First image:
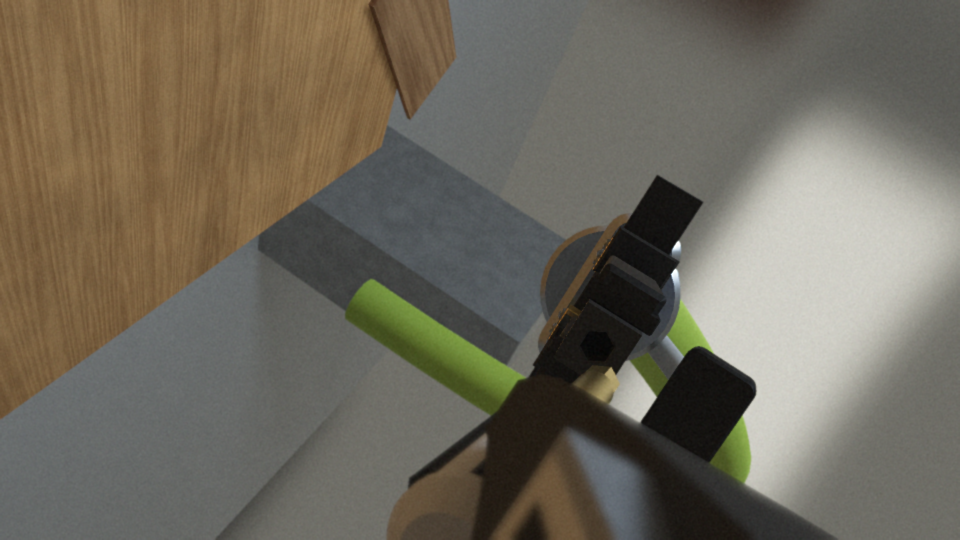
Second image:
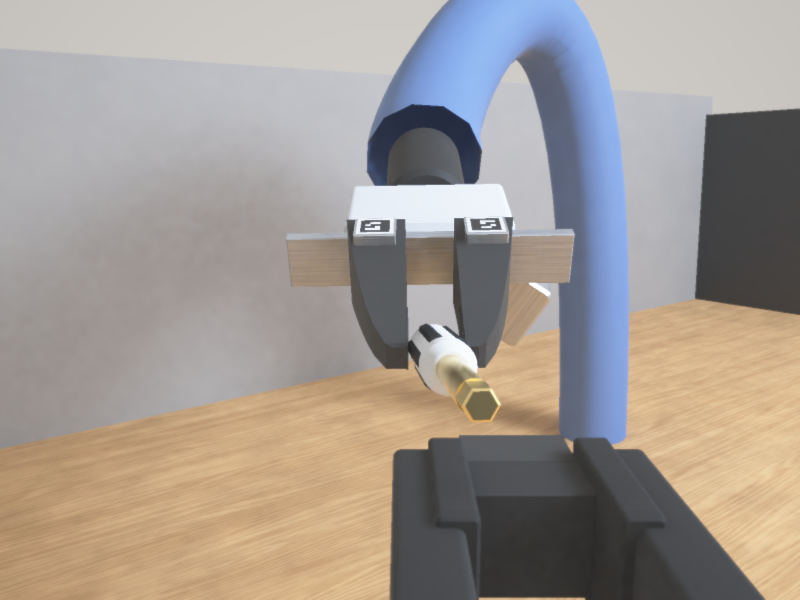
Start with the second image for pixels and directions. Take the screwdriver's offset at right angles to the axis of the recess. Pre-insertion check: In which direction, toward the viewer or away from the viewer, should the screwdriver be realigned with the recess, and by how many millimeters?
Away from the viewer, 4.1 mm
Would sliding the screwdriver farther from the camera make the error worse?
No
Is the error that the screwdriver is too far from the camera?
No
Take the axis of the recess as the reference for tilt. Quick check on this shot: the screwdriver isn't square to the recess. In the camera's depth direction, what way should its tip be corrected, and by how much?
Away from the camera, 5°
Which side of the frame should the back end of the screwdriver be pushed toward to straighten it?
Right
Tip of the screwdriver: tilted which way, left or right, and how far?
6° to the right
